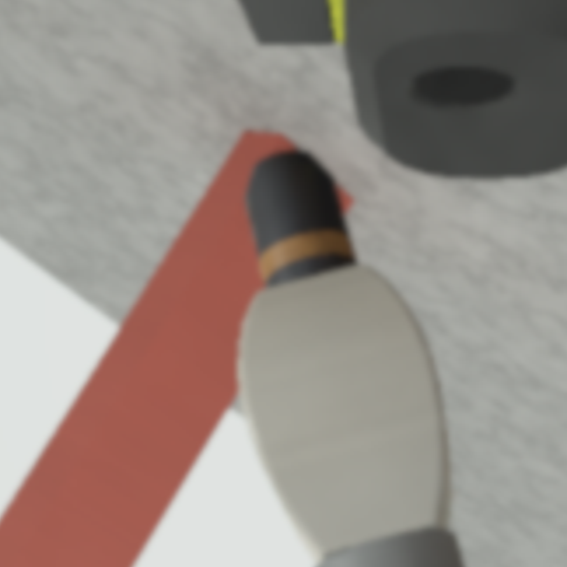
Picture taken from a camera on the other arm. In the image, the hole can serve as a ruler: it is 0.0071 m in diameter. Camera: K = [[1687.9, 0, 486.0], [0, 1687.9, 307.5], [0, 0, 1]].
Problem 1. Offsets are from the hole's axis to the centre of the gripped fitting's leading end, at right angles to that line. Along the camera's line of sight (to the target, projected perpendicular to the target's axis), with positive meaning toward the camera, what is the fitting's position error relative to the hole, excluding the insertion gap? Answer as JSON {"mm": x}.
{"mm": -1}

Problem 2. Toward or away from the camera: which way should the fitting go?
Toward the camera

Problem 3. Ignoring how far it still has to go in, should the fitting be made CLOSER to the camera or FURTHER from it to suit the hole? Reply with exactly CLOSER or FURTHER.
CLOSER

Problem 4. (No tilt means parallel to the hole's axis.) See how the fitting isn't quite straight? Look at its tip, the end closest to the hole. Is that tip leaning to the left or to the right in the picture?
Left

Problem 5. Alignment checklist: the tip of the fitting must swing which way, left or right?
right

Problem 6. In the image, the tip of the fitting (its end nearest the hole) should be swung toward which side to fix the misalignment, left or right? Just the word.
right

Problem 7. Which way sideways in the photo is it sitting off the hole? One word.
left

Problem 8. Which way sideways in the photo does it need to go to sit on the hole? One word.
right

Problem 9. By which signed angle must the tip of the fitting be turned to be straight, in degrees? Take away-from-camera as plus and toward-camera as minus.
-5°

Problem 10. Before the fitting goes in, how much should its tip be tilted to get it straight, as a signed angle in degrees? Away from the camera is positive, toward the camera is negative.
-5°

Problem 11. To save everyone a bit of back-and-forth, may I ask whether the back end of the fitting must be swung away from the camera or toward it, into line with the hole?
Away
